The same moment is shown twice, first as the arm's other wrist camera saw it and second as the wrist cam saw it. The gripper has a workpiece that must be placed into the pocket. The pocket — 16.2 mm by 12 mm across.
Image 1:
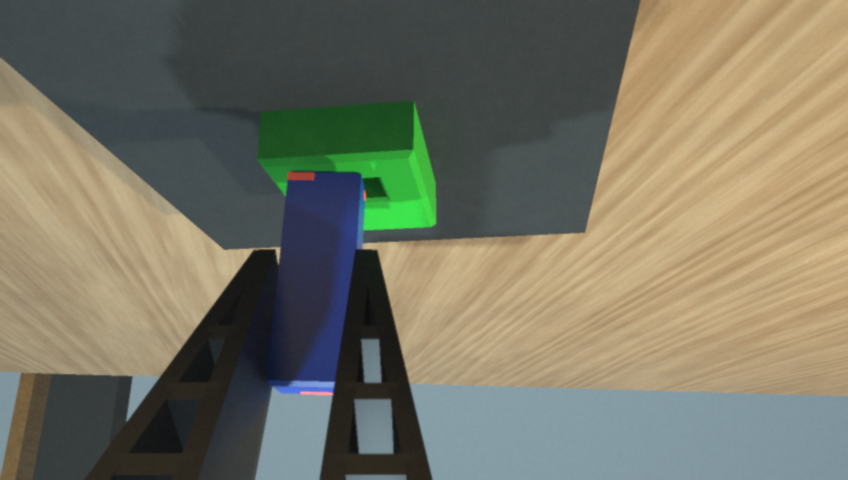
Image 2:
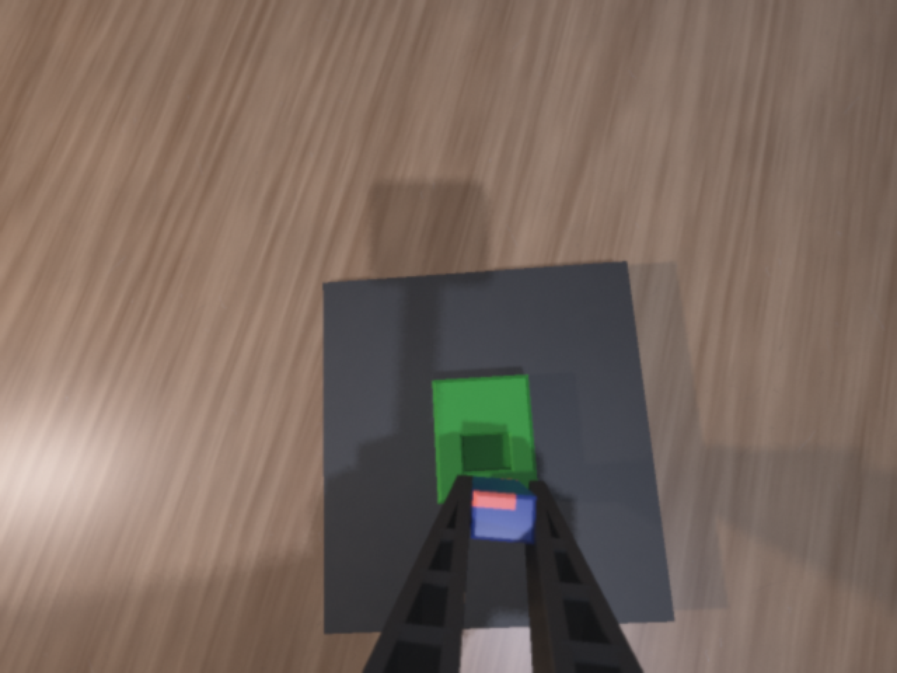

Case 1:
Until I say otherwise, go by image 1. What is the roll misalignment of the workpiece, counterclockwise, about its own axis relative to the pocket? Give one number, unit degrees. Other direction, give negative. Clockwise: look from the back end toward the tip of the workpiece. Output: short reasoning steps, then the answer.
Across its tip, its midline runs from [297, 179] to [359, 181]
Matched to the pocket, that would run from [298, 181] to [359, 179]
So it's rolled about 7° clockwise
Final answer: -7
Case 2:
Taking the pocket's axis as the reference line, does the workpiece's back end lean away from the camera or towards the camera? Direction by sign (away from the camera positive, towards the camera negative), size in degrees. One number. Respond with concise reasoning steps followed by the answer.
Tip at [328, 180]
30 mm back along its center line: [317, 316]
If it were straight, that would be at [321, 316]
The difference has a component of 0.2 px away from the camera
At about 1.24 px/mm, that's 0.2 / 1.24 = 0.2 mm
Its back end leans asin(0.2 / 30) = 0° that way
Final answer: 0
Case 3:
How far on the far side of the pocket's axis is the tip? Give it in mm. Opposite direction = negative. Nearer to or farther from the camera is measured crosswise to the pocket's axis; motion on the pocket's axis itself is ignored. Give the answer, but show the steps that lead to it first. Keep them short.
Tip at [328, 180], pocket at [348, 191]
Gap along the axis ≈ 3.4 mm
Pushed straight in, it lands at [329, 166]
Its miss has a component of 24.2 px towards the camera
Scale that way ≈ 1.91 px/mm
Offset = 24.2 / 1.91 = 12.7 mm
Final answer: -12.7
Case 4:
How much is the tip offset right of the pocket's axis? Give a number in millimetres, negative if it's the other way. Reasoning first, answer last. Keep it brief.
Tip at [328, 180], pocket at [348, 191]
Gap along the axis ≈ 3.4 mm
Pushed straight in, it lands at [329, 166]
Its miss has a component of 20.5 px left
Scale that way ≈ 4.48 px/mm
Offset = 20.5 / 4.48 = 4.6 mm
Final answer: -4.6
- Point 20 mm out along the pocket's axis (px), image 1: [345, 273]
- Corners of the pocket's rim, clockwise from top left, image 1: [307, 182], [377, 178], [387, 200], [321, 203]
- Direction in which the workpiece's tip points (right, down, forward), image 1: [0.03, -0.94, 0.35]
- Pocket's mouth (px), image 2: [486, 452]
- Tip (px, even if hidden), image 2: [493, 494]
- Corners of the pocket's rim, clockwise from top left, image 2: [462, 436], [509, 433], [511, 469], [464, 471]
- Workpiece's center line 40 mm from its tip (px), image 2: [502, 514]
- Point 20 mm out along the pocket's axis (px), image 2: [487, 455]
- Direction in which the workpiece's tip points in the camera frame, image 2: [0.03, 0.19, 0.98]
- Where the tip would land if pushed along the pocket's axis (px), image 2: [493, 493]
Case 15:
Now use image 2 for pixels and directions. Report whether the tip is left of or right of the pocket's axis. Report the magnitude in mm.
Right, 1.9 mm
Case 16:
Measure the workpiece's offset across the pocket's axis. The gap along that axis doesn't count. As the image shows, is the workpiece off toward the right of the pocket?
Yes
